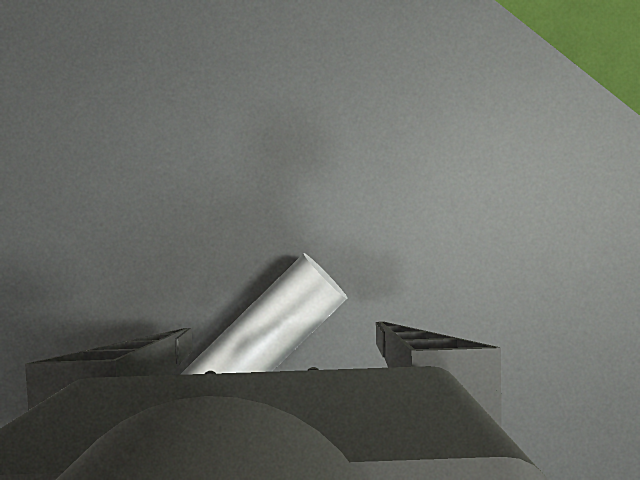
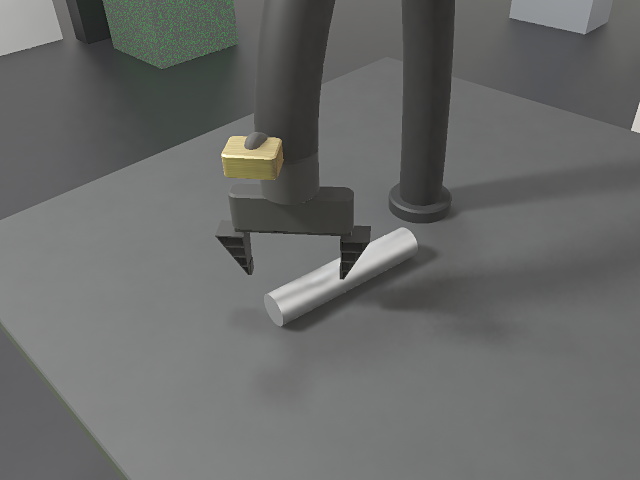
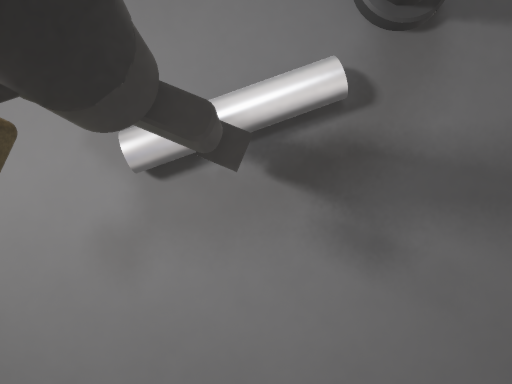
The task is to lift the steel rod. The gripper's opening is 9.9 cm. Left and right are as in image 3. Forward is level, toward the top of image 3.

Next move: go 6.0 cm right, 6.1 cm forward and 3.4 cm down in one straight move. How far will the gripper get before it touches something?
About 4.0 cm
